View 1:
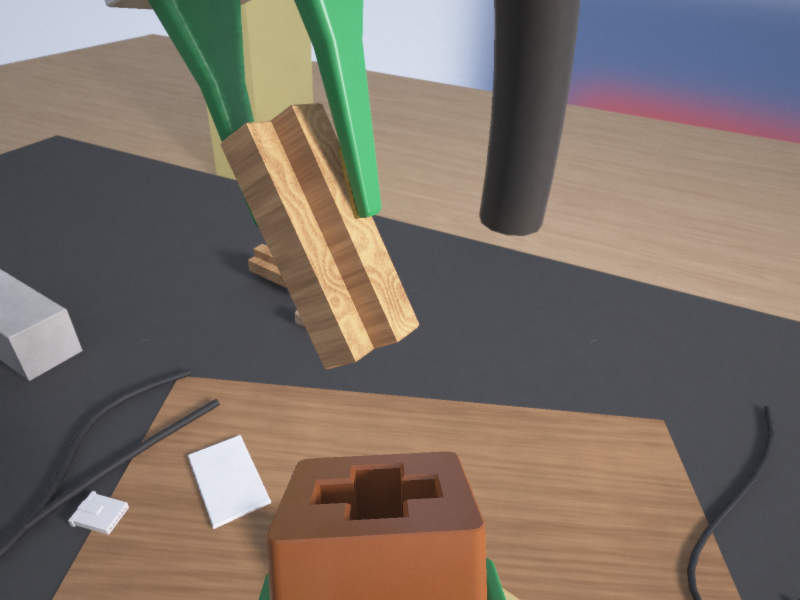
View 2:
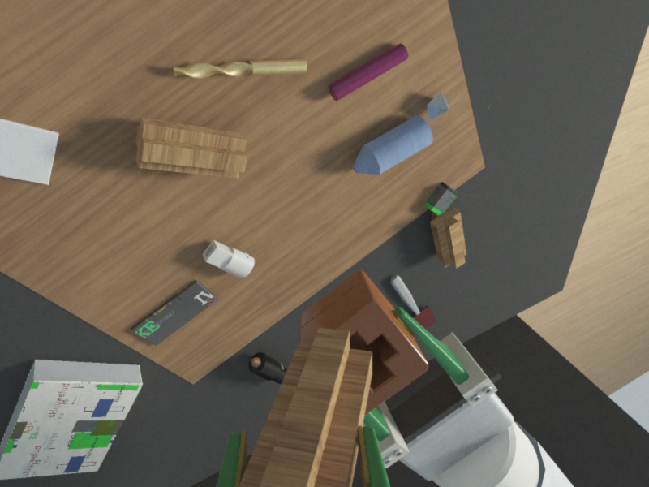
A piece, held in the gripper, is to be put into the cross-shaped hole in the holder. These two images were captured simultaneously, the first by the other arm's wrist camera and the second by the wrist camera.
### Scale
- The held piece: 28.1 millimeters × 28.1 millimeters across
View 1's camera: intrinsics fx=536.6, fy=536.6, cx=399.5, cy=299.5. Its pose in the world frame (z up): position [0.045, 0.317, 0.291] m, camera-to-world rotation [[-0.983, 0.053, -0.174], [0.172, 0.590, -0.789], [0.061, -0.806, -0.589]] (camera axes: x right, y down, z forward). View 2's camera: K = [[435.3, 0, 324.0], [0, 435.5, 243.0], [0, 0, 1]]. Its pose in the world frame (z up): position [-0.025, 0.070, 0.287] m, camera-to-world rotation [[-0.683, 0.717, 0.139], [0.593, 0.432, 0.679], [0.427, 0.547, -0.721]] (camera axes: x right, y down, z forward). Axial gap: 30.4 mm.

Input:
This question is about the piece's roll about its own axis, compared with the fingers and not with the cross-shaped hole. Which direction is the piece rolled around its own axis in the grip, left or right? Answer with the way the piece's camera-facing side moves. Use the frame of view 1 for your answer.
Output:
right

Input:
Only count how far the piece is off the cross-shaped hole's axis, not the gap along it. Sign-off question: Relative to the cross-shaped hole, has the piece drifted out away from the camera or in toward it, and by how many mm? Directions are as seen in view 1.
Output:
Out away from the camera, 25.0 mm

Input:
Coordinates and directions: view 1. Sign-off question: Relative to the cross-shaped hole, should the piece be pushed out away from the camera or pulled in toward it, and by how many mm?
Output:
In toward the camera, 25.0 mm

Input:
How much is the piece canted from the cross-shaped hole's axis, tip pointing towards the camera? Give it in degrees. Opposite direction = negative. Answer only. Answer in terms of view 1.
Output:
-1.4

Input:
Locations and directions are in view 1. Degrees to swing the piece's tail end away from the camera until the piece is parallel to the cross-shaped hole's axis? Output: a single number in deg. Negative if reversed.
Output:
1.4
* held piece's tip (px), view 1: (371, 345)
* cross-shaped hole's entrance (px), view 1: (377, 488)
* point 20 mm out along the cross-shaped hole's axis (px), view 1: (373, 405)
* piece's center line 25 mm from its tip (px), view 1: (334, 263)
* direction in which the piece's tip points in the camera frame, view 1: [0.40, 0.91, 0.11]
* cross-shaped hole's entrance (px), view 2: (365, 362)
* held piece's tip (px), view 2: (335, 357)
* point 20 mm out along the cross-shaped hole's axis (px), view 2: (371, 386)
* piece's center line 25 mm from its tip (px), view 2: (320, 408)
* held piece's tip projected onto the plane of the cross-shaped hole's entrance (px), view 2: (330, 324)
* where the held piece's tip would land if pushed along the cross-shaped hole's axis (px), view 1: (375, 450)
